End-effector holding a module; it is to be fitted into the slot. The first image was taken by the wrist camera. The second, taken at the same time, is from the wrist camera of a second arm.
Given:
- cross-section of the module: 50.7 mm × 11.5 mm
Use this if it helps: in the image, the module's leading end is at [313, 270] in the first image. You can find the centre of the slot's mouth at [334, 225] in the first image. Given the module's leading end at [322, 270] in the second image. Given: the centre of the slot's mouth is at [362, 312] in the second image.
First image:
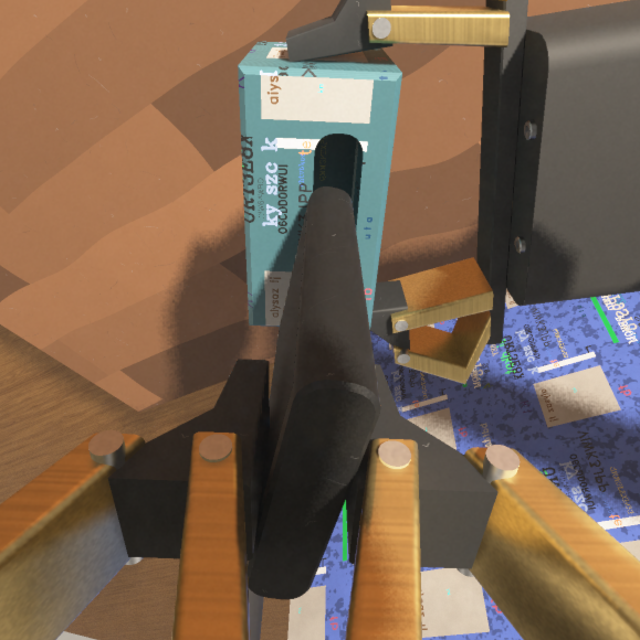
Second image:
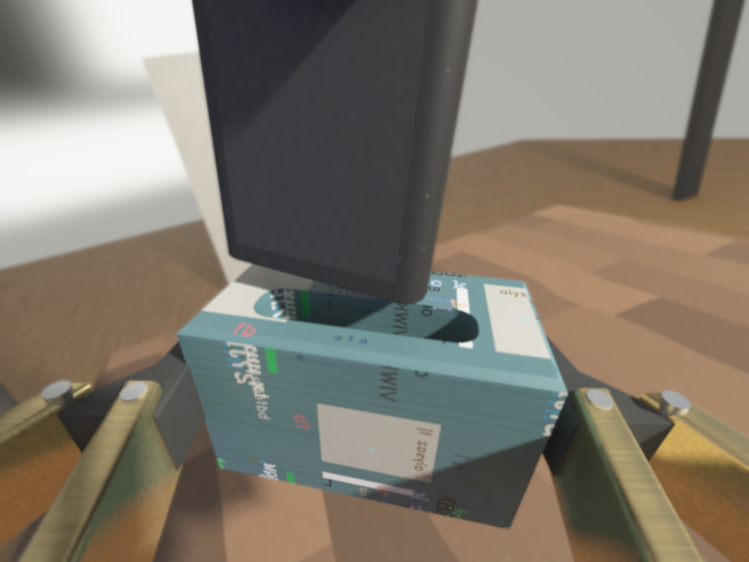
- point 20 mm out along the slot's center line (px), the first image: [336, 261]
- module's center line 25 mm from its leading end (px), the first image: [311, 320]
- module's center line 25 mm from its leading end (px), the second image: [322, 162]
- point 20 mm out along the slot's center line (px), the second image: [363, 231]
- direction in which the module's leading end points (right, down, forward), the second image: [-0.07, 0.87, 0.49]
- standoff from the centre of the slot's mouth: 6.7 mm
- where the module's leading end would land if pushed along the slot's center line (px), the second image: [323, 294]
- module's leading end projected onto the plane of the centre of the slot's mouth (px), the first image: [313, 259]

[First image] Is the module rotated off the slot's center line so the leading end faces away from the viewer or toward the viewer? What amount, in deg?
3 deg away

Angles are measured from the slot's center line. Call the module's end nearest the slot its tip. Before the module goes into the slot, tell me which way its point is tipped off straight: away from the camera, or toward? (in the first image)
Away

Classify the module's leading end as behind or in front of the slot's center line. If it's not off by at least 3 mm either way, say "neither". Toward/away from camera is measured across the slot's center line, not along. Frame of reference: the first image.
behind

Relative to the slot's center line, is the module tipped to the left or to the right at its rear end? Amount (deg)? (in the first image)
1 deg left

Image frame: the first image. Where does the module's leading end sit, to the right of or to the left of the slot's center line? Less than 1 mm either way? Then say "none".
left

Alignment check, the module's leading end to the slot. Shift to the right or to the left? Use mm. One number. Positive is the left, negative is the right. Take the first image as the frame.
-6.2

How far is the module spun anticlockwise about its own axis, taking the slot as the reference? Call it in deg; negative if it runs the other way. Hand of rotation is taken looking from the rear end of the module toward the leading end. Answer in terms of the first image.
-11

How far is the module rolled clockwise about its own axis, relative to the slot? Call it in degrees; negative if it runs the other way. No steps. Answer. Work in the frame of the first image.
11

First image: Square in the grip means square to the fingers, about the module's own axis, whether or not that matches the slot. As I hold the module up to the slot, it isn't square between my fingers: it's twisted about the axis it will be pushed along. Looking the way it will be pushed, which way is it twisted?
Clockwise

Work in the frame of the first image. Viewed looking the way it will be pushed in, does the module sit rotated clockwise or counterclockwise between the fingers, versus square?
clockwise

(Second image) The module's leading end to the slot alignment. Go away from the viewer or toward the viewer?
toward

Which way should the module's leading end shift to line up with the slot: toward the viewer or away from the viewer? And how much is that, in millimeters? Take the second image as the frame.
8.3 mm toward
